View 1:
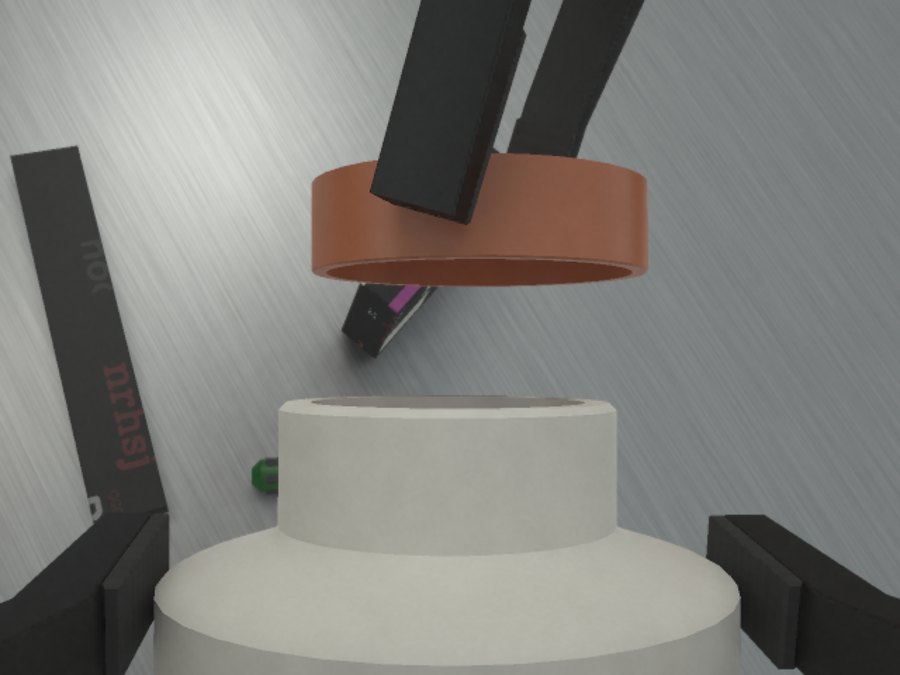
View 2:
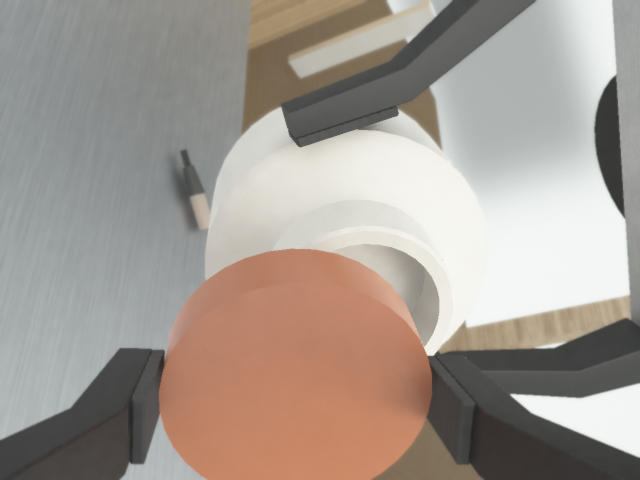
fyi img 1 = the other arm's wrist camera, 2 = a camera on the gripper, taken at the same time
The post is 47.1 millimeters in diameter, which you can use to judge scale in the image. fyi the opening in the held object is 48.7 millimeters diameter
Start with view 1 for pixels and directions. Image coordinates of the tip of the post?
(447, 401)
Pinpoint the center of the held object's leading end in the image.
(478, 274)
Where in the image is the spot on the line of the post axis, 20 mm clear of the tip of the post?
(448, 260)
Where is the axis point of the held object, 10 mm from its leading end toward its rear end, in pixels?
(478, 212)
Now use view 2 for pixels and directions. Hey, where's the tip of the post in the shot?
(361, 315)
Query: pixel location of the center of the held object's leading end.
(293, 359)
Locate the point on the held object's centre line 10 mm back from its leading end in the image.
(296, 389)
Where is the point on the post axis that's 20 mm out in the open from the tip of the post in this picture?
(375, 364)
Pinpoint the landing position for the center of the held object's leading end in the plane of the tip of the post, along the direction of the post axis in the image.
(289, 311)
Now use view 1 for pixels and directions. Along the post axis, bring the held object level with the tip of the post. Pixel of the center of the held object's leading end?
(478, 396)
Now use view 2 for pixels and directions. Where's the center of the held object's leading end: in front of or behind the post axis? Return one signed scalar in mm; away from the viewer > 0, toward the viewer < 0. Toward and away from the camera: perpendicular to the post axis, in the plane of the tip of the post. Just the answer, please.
-5
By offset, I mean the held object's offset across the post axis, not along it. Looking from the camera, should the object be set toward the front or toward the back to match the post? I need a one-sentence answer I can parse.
It should be set toward the back.
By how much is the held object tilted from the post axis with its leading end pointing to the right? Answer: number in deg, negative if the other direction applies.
0
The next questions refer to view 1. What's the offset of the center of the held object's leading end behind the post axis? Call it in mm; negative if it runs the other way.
17
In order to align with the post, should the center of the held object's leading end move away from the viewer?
no
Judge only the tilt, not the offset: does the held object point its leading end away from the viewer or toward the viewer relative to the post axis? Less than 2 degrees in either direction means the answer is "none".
none
